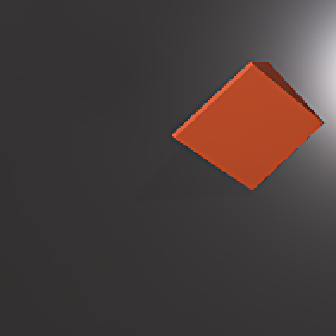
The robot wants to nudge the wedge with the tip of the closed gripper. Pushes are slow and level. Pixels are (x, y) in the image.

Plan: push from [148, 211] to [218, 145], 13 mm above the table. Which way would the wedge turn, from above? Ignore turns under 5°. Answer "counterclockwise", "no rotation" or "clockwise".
no rotation
